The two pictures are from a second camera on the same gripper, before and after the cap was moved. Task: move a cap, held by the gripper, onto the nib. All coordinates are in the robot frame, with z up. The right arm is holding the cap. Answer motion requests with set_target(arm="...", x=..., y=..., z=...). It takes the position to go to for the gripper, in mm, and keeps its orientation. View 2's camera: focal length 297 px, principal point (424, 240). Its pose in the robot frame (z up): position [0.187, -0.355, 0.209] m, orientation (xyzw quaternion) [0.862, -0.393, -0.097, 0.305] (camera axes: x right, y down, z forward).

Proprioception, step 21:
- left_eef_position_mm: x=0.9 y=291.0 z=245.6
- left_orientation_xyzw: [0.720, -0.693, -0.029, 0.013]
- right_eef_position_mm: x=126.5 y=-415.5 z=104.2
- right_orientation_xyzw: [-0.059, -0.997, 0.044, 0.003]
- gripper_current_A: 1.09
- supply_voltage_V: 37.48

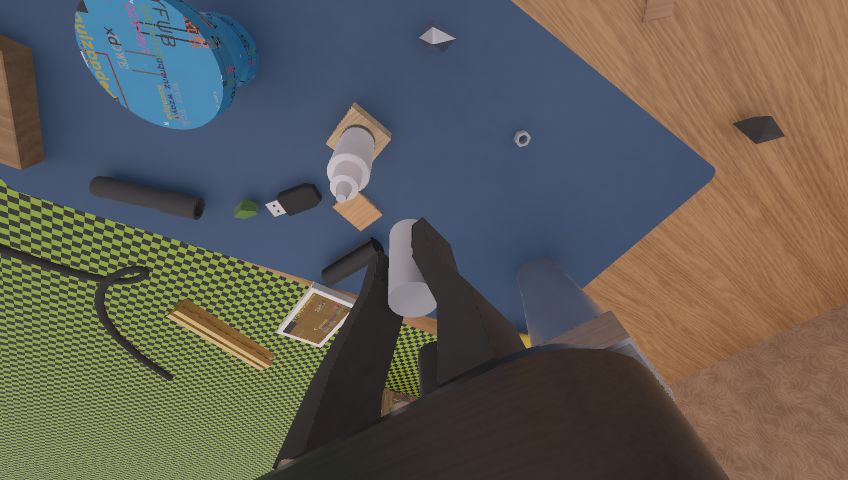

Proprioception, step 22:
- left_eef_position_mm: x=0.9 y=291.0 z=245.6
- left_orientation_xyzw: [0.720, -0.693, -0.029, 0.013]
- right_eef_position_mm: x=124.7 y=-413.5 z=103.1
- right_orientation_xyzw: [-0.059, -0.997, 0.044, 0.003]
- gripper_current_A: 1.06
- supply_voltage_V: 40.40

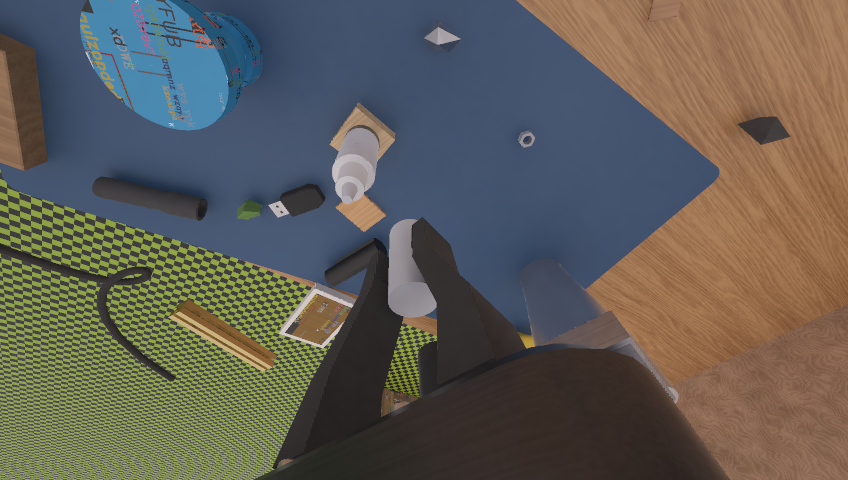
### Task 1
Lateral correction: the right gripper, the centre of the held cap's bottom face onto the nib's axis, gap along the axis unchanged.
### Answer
set_target(arm="right", x=121.3, y=-379.3, z=103.1)
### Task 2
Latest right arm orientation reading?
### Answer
[-0.059, -0.997, 0.044, 0.003]
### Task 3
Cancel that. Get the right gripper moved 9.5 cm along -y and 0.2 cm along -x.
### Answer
set_target(arm="right", x=122.7, y=-508.5, z=103.1)
